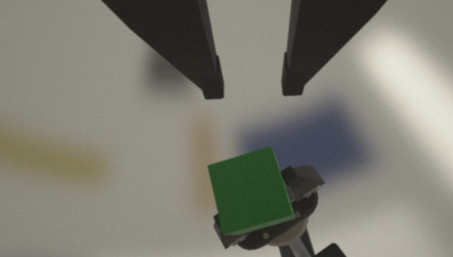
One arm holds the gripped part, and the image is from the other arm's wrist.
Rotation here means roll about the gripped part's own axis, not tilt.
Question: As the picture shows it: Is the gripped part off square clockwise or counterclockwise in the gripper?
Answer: Clockwise
